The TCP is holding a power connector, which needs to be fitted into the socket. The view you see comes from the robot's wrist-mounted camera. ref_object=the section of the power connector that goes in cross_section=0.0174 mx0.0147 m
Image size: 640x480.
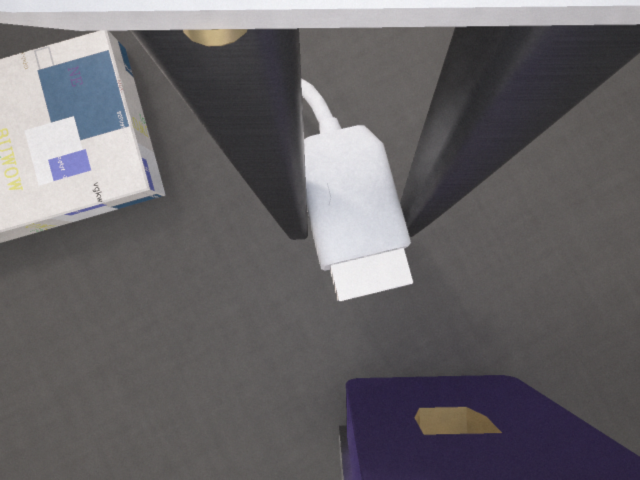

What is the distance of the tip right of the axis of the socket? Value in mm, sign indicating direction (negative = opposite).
-18.3
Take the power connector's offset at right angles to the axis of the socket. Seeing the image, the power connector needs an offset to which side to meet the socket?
The right
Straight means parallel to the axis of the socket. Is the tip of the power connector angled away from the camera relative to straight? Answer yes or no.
no
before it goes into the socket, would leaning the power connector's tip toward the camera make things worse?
yes
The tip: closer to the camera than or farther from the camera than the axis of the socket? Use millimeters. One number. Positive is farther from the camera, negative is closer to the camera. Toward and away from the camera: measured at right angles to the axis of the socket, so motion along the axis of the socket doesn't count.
-6.5
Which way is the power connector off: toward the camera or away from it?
Toward the camera, 6.5 mm.
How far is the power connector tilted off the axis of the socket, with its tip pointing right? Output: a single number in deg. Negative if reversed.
13.2
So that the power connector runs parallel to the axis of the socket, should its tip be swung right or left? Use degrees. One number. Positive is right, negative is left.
-13.2
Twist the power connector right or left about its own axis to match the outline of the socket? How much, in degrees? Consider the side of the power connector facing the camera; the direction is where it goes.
1.5 degrees left
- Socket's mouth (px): (452, 419)
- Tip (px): (372, 292)
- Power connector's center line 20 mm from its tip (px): (352, 215)
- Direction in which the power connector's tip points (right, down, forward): [0.23, 0.96, -0.15]
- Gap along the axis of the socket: 32.1 mm
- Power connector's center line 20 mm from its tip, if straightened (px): (369, 212)
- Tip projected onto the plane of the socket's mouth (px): (376, 425)
